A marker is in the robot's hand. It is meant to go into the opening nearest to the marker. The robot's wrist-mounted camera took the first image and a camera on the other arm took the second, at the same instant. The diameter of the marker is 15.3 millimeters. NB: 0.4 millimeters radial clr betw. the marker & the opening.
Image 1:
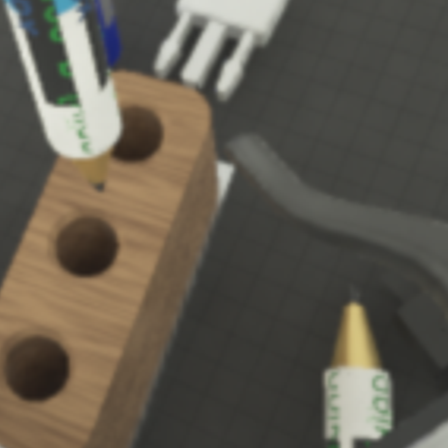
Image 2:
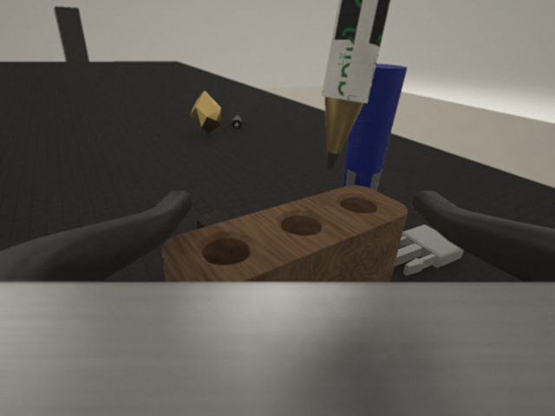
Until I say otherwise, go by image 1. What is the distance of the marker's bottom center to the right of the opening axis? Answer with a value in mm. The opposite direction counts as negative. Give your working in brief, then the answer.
Bottom at (100, 189), opening at (85, 244)
Gap along the axis ≈ 22.0 mm
Pushed straight in, it lands at (114, 224)
Its miss has a component of 34.2 px to the right
Scale that way ≈ 4.1 px/mm
Offset = 34.2 / 4.1 = 8.3 mm
Final answer: +8.3
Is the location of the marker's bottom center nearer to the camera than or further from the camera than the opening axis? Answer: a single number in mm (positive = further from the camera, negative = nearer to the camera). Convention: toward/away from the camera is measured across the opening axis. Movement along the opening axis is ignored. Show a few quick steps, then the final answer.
Image 1: bottom at (100, 189), opening at (85, 244)
Image 2: bottom at (330, 168), opening at (301, 221)
Let g be the gap along the axis, d the offset away from image 1's camera, and s the offset to the right in image 1
s ≈ 8.3 mm
In image 1 it looks 9.4 mm out along the axis: 0.37 g + 0.93 d - 0.04 s = 9.4
In image 2 it looks 19.6 mm out along the axis: 0.87 g + 0.5 d - 0.04 s = 19.6
Solving: g = 21.9 mm, d = 1.7 mm
Final answer: +1.7
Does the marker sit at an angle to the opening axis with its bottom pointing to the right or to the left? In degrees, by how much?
5° left
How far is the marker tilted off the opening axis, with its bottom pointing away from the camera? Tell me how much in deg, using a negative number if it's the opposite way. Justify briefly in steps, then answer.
Bottom at (100, 189)
50 mm back along its center line: (62, 44)
If it were straight, that would be at (57, 85)
The difference has a component of 38.7 px further from the camera
At about 4.62 px/mm, that's 38.7 / 4.62 = 8.4 mm
Its top leans asin(8.4 / 50) = 10° that way, so its bottom points nearer to the camera
Final answer: -10
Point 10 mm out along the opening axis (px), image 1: (78, 230)
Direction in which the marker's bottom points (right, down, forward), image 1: [0.23, 0.59, 0.77]
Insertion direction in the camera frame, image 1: [0.26, 0.43, 0.86]
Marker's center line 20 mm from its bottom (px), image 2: (341, 110)
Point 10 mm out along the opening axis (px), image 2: (303, 198)
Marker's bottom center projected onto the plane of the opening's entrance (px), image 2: (323, 222)
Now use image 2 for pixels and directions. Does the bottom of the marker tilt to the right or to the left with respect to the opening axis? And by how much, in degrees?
5° left
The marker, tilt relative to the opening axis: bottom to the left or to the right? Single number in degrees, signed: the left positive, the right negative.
+5
